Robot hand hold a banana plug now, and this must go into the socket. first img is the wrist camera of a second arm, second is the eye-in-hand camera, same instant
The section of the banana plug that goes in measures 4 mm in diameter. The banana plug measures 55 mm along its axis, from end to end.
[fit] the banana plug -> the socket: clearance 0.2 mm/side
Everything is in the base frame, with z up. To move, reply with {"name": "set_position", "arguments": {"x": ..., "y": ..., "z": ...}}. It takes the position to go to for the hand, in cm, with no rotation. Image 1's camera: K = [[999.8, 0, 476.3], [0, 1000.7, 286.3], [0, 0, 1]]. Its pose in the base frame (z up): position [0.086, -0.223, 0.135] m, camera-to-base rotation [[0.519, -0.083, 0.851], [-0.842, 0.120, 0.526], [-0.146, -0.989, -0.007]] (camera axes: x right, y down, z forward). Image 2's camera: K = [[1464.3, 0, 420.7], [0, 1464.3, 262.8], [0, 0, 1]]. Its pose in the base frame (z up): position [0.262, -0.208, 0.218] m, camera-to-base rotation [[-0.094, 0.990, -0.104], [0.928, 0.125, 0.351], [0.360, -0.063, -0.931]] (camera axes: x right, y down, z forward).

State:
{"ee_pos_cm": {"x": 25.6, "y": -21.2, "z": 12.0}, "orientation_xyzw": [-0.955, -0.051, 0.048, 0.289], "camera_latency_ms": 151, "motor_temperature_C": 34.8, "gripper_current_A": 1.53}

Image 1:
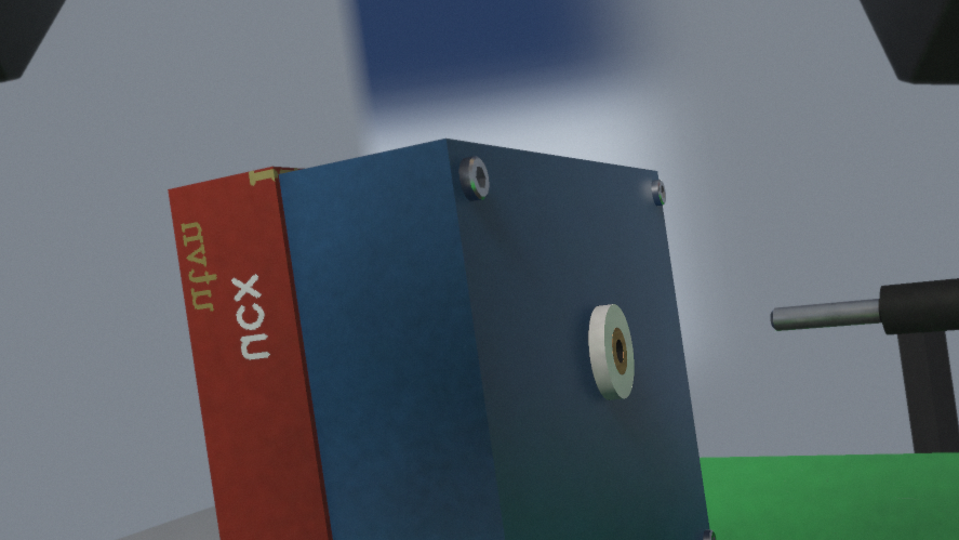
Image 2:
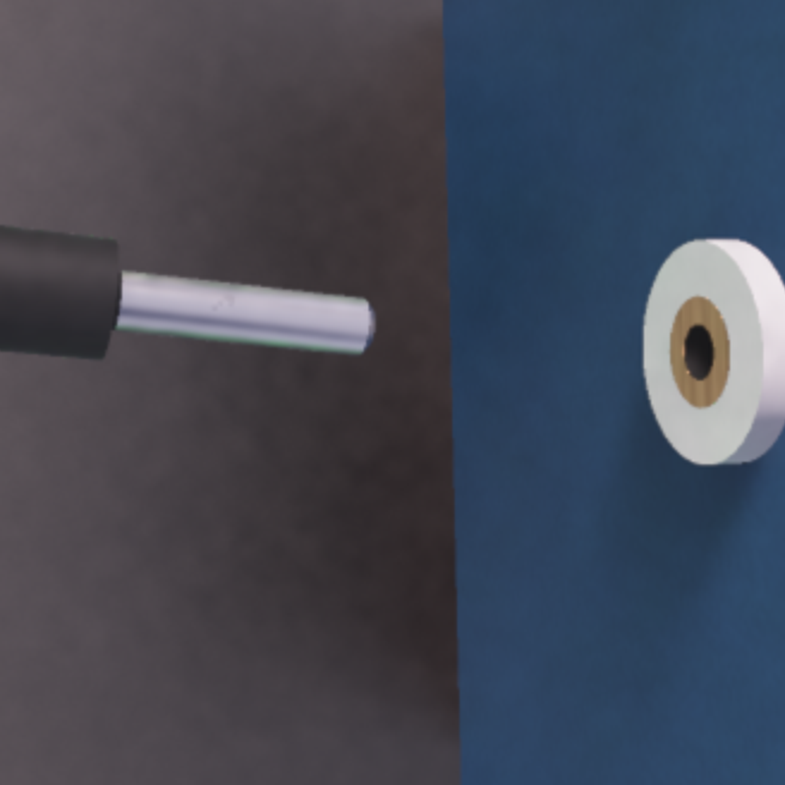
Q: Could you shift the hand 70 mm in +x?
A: {"name": "set_position", "arguments": {"x": 32.6, "y": -21.2, "z": 12.0}}
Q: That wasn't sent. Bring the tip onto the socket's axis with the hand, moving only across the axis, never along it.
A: {"name": "set_position", "arguments": {"x": 25.8, "y": -21.2, "z": 11.7}}
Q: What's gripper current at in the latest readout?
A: 1.53 A
